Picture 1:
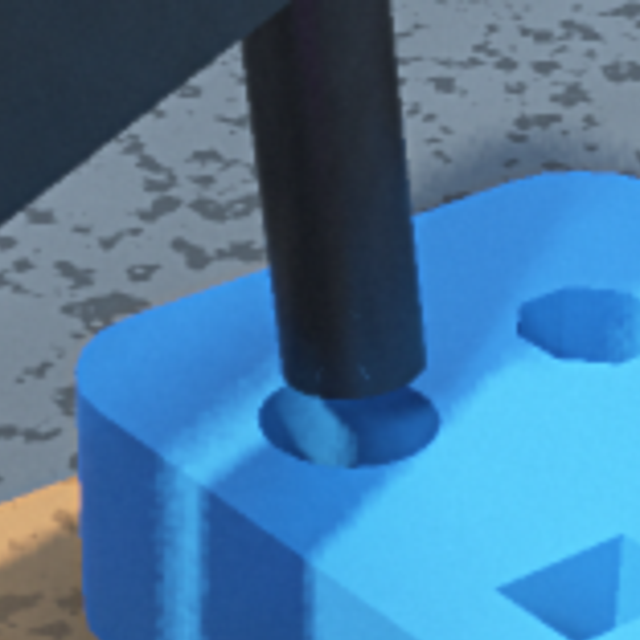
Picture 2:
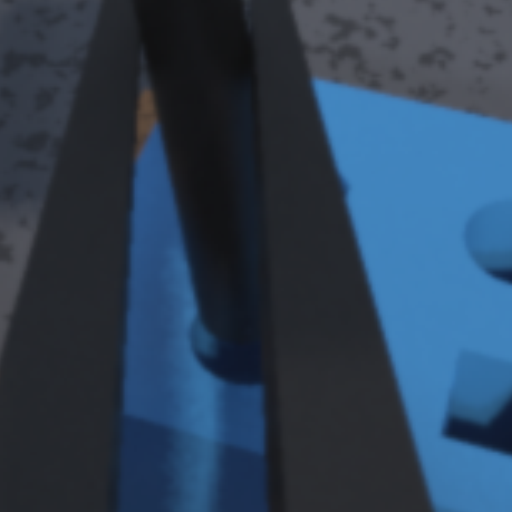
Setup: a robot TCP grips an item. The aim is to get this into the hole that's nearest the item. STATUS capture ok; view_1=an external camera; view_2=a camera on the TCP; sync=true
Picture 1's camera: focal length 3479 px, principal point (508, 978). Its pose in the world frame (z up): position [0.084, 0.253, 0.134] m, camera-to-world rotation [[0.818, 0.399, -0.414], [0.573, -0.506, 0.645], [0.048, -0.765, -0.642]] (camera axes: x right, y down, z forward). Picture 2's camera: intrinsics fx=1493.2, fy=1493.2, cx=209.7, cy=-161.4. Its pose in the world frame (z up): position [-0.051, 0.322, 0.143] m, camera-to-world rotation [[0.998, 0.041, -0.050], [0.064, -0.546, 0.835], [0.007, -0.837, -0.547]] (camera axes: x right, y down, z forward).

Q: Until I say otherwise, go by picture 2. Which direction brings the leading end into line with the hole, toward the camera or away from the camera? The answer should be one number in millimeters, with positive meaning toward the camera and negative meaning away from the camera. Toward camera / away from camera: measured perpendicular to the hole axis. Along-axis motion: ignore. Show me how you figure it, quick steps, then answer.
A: Picture 2: leading end at (243, 304), hole at (247, 335)
Picture 1: leading end at (354, 366), hole at (349, 419)
Let g be the gap along the axis, d the offset away from picture 2's camera, and s the offset to the right in picture 2
s ≈ -0.6 mm
In picture 2 it looks 3.5 mm out along the axis: 0.62 g + 0.78 d = 3.5
In picture 1 it looks 4.0 mm out along the axis: 0.86 g + 0.42 d - 0.3 s = 4.0
Solving: g = 3.7 mm, d = 1.6 mm
=> 1.6
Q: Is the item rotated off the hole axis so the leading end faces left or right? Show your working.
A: Leading end at (243, 304)
30 mm back along its center line: (210, 122)
If it were straight, that would be at (249, 118)
The difference has a component of 38.4 px left
At about 9.34 px/mm, that's 38.4 / 9.34 = 4.1 mm
Its upper end leans asin(4.1 / 30) = 8° that way, so its leading end points right
=> Right
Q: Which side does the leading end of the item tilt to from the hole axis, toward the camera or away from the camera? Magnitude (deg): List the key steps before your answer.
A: If it were straight, the item would be seen about 40° from end-on
It's seen about 39° from end-on
Its upper end leans 40 - 39 = 1° toward the camera, so its leading end points away from the camera
=> Away, 1°
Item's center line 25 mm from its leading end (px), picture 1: (318, 50)
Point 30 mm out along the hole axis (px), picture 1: (356, 51)
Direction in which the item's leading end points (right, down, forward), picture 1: [0.08, 0.80, 0.59]
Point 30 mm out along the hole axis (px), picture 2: (253, 153)
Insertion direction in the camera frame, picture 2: [-0.01, 0.84, 0.55]
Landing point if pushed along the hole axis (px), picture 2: (243, 325)
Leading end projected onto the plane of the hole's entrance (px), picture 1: (353, 409)
